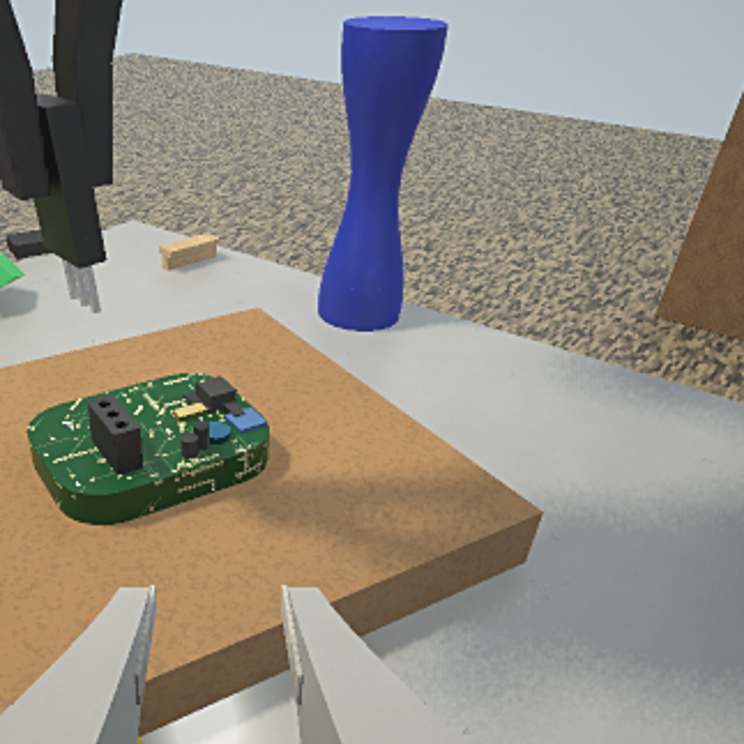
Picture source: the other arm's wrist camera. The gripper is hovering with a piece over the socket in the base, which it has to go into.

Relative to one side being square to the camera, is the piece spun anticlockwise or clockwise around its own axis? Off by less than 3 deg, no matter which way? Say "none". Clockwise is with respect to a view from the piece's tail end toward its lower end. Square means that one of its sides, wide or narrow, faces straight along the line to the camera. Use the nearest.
Anticlockwise

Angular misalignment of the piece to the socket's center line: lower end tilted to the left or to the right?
Right

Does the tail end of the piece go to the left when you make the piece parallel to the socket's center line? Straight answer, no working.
No
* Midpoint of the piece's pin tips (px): [85, 304]
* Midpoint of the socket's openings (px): [112, 413]
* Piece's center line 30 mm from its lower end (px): [52, 149]
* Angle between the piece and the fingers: 5 deg
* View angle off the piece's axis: 68 deg

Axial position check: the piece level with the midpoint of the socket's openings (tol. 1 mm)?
No
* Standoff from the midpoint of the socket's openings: 26.6 mm
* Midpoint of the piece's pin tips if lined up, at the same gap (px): [101, 304]
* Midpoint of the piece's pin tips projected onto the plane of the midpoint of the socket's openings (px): [98, 413]
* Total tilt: 5 deg
